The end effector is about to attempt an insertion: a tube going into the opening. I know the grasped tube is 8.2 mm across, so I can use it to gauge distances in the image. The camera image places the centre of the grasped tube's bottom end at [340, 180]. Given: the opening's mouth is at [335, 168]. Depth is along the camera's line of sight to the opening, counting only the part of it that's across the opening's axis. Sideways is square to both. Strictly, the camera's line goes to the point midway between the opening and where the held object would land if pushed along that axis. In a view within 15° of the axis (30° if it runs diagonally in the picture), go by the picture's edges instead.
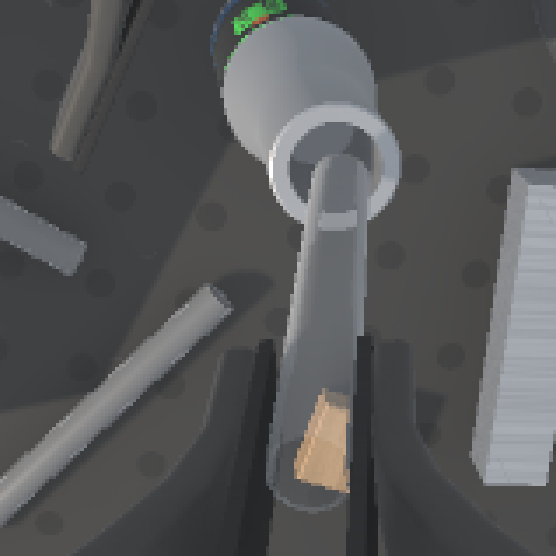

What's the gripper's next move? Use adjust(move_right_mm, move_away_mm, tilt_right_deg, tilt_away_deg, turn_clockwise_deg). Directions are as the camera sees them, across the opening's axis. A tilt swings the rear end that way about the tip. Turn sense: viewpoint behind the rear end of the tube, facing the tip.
adjust(0.1, -0.3, 9, 1, 0)
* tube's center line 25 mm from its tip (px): [334, 241]
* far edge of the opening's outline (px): [355, 208]
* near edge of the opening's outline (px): [315, 127]
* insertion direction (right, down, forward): [-0.16, -0.29, 0.94]
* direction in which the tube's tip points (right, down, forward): [0.00, -0.34, 0.94]
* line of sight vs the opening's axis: 16°
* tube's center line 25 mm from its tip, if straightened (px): [365, 231]
